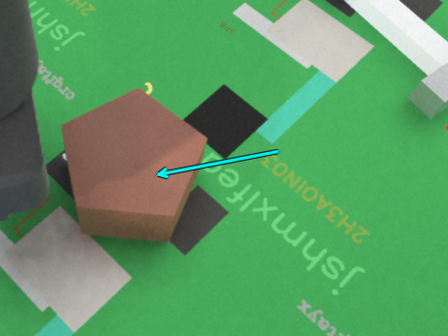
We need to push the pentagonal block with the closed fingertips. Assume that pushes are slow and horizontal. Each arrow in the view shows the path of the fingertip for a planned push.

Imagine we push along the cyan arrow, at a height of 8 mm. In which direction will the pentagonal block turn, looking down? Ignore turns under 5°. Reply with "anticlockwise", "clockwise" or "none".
none
